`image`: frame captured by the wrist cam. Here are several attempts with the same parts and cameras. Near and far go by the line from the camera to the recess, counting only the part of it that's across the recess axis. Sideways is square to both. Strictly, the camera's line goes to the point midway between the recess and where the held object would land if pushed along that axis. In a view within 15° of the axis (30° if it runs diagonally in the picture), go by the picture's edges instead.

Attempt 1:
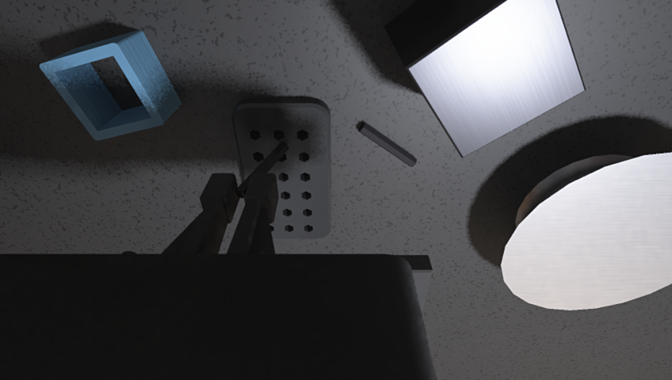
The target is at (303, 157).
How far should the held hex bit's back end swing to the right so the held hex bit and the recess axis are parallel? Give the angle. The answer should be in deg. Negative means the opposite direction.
23.8
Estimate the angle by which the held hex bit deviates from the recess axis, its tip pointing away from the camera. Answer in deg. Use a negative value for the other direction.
-16.0
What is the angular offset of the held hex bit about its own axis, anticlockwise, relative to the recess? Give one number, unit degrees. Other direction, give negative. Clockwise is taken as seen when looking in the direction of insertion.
16.2
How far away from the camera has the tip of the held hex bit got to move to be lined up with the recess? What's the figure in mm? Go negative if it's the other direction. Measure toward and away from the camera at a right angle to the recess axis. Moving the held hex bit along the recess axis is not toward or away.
4.5

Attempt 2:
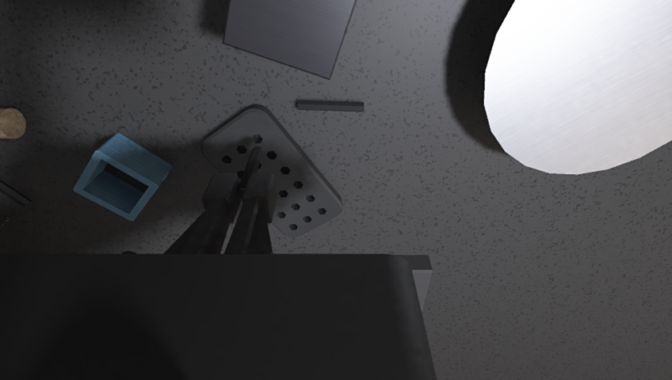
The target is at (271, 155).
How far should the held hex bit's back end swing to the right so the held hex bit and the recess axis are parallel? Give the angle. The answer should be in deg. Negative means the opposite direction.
0.0
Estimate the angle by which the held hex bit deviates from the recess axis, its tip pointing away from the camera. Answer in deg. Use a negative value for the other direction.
-2.6
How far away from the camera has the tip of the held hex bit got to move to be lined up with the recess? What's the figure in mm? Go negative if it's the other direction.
9.4

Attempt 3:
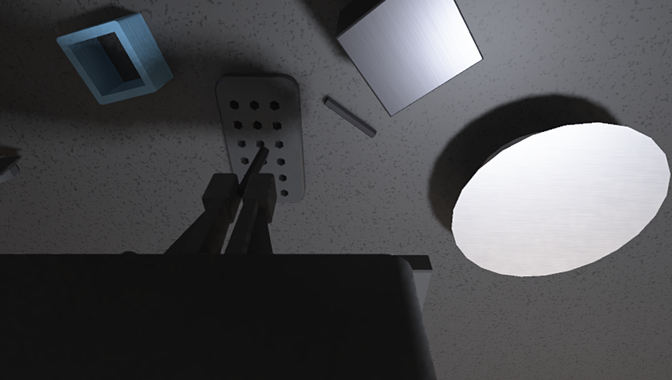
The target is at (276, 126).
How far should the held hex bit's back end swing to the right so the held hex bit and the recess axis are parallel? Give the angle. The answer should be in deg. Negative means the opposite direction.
3.0
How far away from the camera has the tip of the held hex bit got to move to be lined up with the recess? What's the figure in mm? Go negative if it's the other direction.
1.5

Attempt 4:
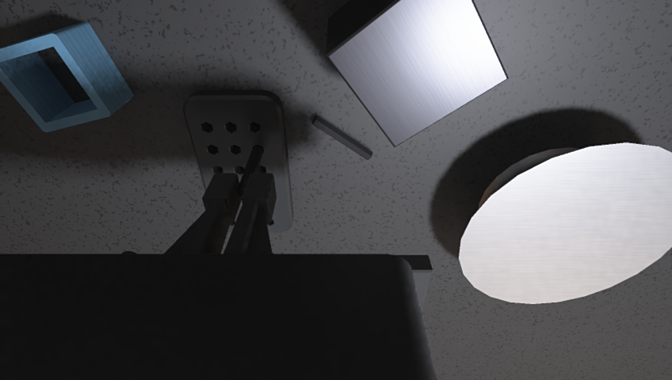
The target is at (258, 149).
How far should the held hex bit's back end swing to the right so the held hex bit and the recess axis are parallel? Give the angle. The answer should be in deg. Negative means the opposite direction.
0.0
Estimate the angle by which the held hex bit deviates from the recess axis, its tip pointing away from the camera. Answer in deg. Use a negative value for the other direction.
0.0
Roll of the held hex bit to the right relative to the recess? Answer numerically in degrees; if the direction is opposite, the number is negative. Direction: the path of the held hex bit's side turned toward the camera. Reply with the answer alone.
0.0
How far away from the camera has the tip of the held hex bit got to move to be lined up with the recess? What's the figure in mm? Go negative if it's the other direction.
0.0

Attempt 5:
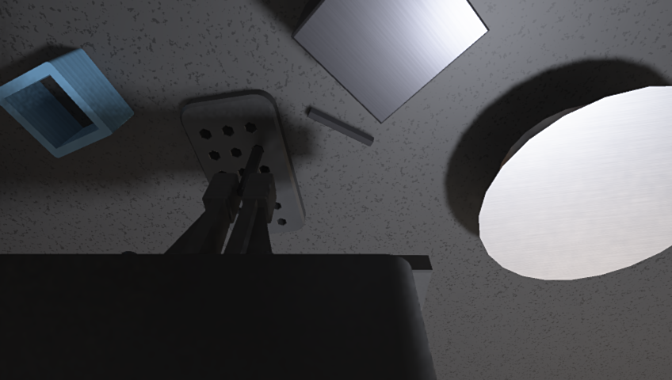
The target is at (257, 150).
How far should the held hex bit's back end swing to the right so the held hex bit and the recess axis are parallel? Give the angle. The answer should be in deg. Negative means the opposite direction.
-0.5
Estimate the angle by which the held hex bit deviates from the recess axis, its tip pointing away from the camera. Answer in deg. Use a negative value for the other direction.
-0.2
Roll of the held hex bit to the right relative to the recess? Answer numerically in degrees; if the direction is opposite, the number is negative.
8.7
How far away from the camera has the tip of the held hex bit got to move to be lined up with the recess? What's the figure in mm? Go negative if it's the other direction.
0.1

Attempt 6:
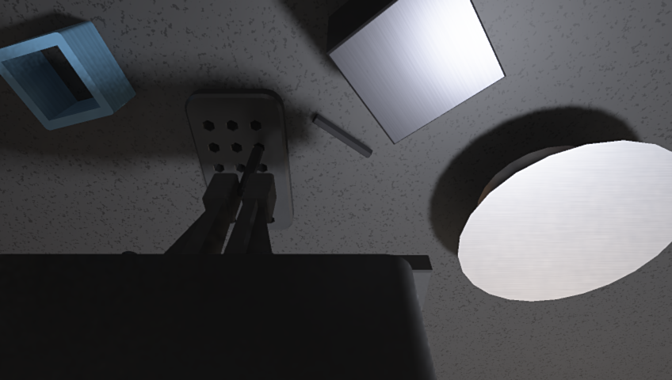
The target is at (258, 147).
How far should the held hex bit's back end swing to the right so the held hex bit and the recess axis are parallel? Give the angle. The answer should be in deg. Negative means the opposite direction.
0.1
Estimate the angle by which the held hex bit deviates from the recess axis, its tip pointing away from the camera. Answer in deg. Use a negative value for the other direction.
-0.1
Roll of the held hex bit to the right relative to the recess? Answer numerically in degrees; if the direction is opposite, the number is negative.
0.0
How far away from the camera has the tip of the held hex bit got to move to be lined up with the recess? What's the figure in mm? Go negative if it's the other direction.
0.1

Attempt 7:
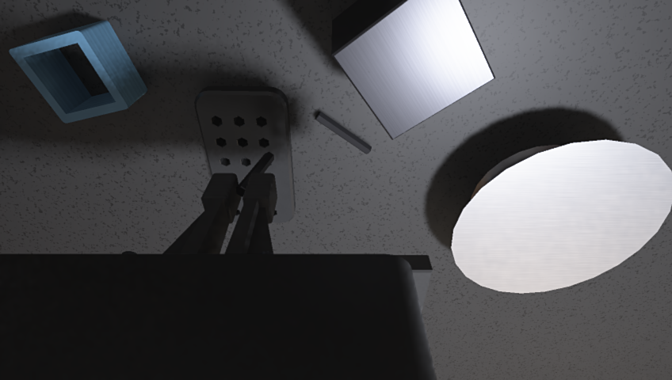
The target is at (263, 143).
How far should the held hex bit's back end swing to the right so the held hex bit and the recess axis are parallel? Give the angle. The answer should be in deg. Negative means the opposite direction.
11.7
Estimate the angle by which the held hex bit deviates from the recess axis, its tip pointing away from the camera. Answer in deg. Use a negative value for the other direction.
2.4
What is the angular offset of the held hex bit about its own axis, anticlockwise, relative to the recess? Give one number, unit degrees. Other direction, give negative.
-2.0

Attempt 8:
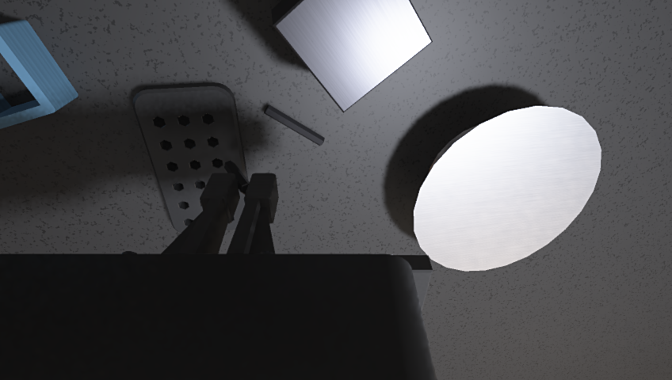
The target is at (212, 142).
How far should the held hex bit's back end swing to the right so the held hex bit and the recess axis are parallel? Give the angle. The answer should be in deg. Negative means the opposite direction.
-13.4
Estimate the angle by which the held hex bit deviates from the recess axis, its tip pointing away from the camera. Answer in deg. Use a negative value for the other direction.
15.3
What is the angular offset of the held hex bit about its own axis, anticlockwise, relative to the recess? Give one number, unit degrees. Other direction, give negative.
-17.3
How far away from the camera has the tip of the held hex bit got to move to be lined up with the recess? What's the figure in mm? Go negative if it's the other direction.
-4.6
